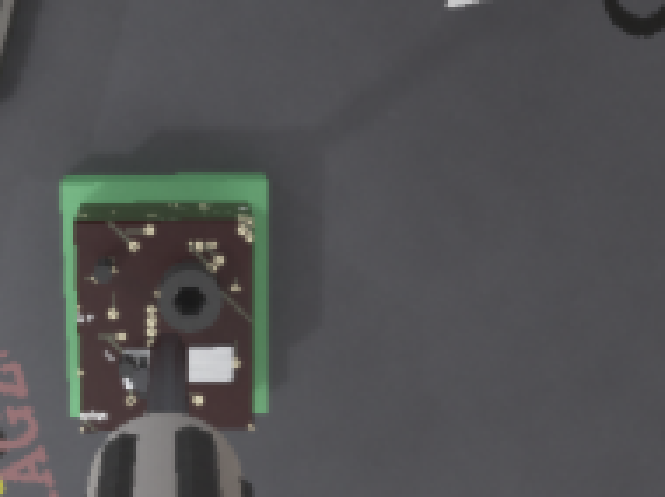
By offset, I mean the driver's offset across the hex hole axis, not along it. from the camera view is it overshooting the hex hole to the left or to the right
to the left
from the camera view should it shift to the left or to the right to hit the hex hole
to the right
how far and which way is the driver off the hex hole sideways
4.4 mm left
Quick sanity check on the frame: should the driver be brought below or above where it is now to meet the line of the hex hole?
Above
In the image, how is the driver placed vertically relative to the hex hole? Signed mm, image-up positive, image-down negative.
-1.9 mm
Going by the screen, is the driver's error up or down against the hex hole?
The error is down on the screen.
